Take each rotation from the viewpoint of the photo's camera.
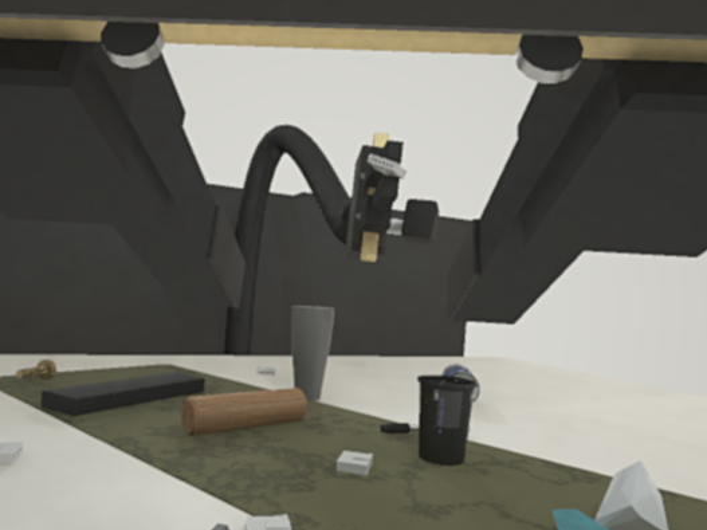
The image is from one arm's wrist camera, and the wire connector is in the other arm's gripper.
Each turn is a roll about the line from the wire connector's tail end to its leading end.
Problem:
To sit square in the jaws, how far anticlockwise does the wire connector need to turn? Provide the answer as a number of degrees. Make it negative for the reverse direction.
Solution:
20

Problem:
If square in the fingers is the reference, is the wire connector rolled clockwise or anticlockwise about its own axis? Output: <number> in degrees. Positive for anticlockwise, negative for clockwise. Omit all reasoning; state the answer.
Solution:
-20
